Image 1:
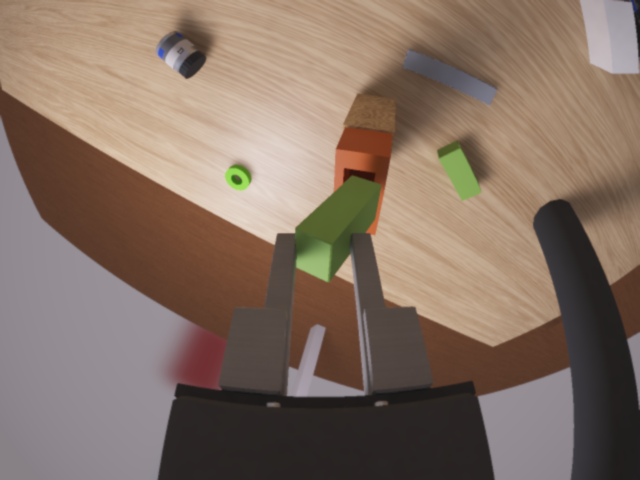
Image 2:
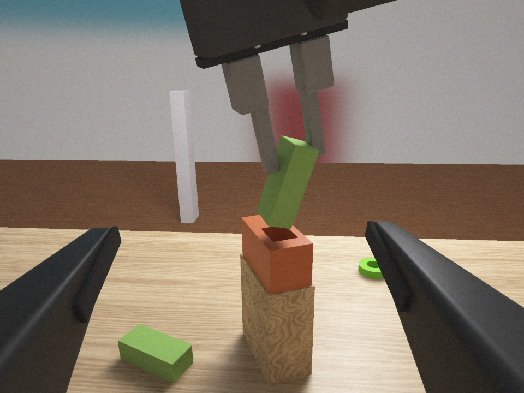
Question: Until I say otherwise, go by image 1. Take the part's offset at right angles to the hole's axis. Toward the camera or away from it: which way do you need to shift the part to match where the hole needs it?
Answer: Away

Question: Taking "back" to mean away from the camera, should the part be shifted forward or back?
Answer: back

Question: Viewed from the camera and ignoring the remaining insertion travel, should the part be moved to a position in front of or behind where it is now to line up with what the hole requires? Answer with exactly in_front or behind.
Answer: behind

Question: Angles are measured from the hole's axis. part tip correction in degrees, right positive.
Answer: -17

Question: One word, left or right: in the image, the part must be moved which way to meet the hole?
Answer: left

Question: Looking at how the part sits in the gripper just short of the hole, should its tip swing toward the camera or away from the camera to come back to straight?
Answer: Its tip should swing 5° toward the camera.
